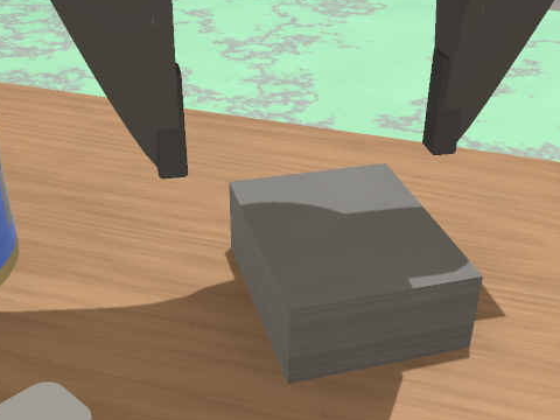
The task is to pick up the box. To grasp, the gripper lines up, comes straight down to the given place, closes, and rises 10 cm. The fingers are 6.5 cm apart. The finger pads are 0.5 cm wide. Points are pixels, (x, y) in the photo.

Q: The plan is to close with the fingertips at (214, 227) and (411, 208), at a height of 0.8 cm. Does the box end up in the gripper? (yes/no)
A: yes
